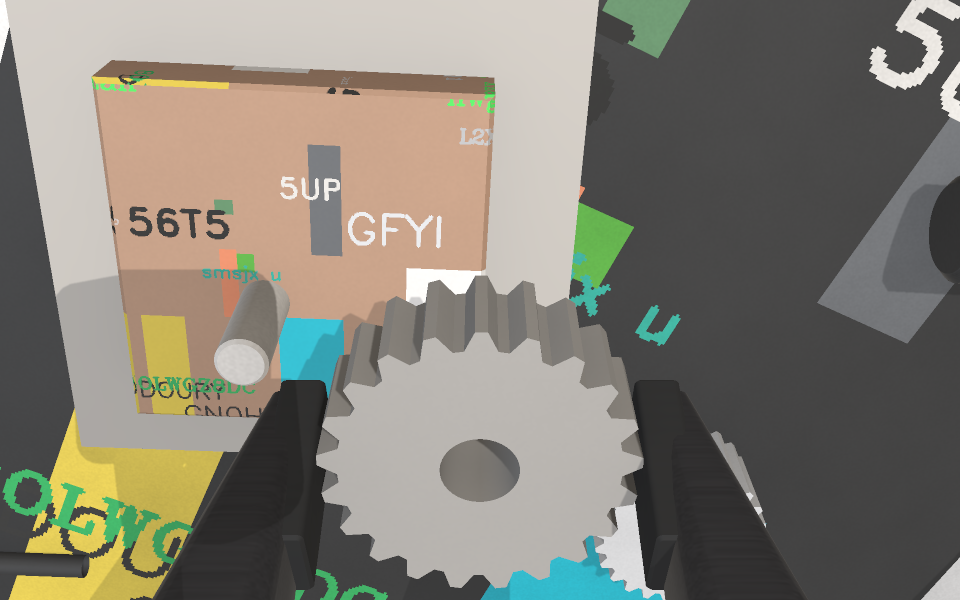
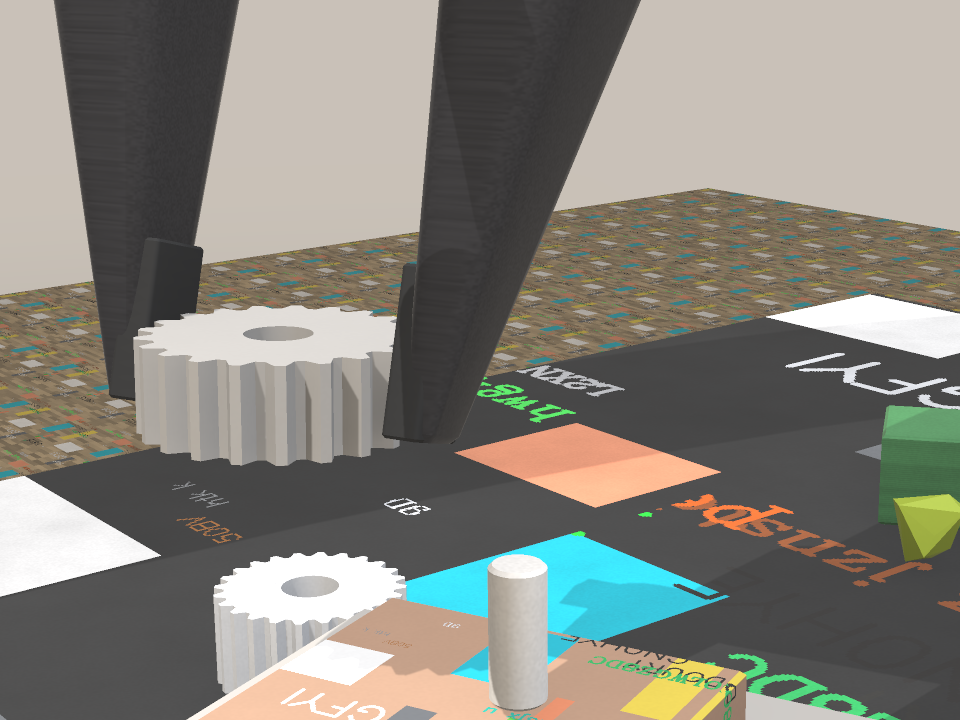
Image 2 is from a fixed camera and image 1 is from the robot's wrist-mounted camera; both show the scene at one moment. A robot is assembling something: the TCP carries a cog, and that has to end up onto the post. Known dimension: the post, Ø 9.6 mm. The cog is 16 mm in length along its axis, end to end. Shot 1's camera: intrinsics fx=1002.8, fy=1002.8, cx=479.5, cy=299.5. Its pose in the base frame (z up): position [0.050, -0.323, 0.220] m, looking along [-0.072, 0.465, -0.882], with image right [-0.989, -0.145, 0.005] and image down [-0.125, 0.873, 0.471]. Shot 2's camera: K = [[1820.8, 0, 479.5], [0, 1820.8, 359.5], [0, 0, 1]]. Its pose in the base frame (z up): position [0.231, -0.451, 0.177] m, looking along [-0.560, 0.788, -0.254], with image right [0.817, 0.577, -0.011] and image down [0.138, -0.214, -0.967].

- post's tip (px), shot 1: (240, 364)
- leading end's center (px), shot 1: (479, 406)
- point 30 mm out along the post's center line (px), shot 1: (199, 471)
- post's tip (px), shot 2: (517, 563)
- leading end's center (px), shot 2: (280, 426)
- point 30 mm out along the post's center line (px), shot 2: (516, 382)
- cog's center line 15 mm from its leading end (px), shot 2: (278, 337)
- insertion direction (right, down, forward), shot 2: [0.01, 0.97, 0.25]
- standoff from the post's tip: 19 mm
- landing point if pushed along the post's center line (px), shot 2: (284, 532)
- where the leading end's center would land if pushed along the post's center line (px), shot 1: (479, 345)
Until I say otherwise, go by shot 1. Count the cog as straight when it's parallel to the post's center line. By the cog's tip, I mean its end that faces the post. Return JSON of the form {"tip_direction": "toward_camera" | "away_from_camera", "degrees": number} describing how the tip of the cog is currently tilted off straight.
{"tip_direction": "toward_camera", "degrees": 2}
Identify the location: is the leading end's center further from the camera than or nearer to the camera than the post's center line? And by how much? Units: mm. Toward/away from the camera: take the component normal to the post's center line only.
nearer, 13 mm
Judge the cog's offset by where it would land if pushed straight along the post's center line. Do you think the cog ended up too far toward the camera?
Yes
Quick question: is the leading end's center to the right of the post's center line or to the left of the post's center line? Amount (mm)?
right, 40 mm
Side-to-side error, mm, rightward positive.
40 mm
